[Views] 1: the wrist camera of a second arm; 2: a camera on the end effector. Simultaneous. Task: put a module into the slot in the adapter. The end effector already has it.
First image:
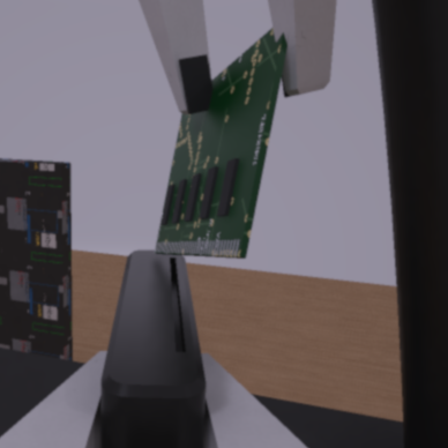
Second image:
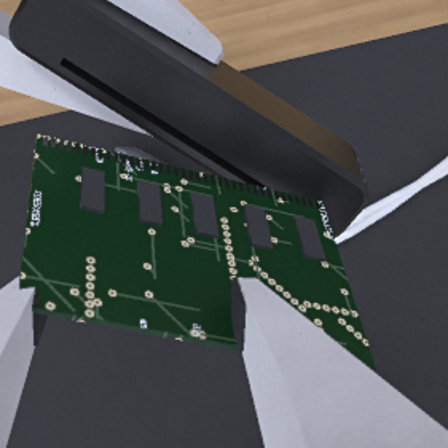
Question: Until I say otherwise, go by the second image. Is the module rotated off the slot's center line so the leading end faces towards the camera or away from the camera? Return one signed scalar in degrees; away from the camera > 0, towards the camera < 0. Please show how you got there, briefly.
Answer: If it were straight, the module would be seen about 23° from end-on
It's seen about 40° from end-on
Its rear end leans 40 - 23 = 17° away from the camera, so its leading end points towards the camera
So: -17
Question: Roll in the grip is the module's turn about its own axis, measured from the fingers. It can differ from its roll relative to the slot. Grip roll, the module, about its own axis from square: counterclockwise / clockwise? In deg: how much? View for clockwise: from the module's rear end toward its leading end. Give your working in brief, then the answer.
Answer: Across its leading end, its midline runs from [43, 137] to [315, 201]
Square in the fingers, that would run from [39, 172] to [328, 169]
So it's rolled about 17° clockwise
So: clockwise, 17 degrees
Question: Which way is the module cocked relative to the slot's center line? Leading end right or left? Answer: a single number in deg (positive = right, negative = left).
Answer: -12
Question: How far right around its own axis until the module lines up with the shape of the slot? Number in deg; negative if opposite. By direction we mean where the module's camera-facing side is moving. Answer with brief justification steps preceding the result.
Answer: Across its leading end, its midline runs from [43, 137] to [315, 201]
Matched to the slot, that would run from [55, 112] to [298, 221]
So it's rolled about 13° left
So: 13
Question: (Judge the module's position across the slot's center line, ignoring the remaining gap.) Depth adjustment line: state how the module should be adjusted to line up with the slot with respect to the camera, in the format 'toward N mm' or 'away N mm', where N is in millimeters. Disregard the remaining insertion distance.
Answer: toward 4.3 mm
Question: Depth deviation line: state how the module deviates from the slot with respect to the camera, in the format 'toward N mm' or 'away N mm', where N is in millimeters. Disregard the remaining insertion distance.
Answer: away 4.3 mm
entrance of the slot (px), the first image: [175, 293]
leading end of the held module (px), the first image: [189, 255]
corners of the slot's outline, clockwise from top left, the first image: [169, 258], [175, 258], [185, 350], [175, 349]
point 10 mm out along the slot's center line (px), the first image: [176, 260]
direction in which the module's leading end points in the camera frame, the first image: [-0.19, 0.98, -0.01]
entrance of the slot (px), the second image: [186, 140]
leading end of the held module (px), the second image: [184, 170]
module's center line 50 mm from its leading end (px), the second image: [203, 325]
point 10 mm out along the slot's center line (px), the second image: [183, 153]
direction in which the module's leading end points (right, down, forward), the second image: [-0.02, -0.65, 0.76]
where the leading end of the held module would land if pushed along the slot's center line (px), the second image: [187, 155]
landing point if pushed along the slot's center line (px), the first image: [187, 290]
